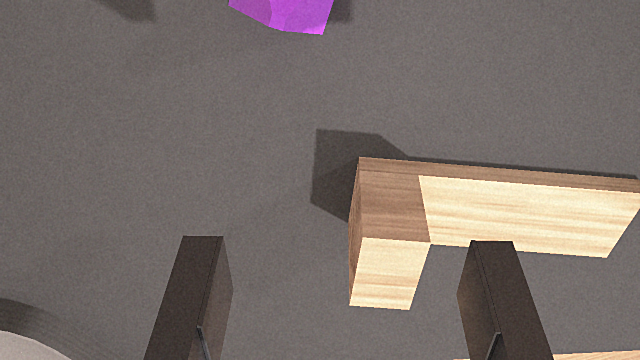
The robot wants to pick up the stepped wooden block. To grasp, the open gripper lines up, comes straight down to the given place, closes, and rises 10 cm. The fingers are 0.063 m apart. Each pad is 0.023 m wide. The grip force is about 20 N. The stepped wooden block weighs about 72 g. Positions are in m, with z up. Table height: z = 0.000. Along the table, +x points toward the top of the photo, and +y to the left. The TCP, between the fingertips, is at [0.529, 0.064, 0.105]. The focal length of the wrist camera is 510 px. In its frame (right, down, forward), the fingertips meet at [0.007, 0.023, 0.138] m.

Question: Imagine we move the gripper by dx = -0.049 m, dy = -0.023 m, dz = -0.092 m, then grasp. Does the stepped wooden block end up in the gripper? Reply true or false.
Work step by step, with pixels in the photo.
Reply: Open fingertips: [322, 182] and [457, 184]
Their height above the table: 0.013 m
Way in: clear.
The fingers overlap it by 0.040 m from their tips.
Width at the pads: 0.028 m
Once gripped, the pads press on it head-on.
Weight: about 72 g
Center of mass: [444, 222], 0.035 m horizontally from the middle of where it's gripped
The pads can hold that.
Answer: true

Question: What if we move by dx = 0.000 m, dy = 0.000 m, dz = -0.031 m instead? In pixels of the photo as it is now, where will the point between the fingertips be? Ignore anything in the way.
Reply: [344, 190]

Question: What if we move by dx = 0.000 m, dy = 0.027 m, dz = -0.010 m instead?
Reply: [249, 236]

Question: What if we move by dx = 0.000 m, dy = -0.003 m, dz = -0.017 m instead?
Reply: [355, 222]

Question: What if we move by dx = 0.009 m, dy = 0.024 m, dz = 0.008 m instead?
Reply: [248, 265]
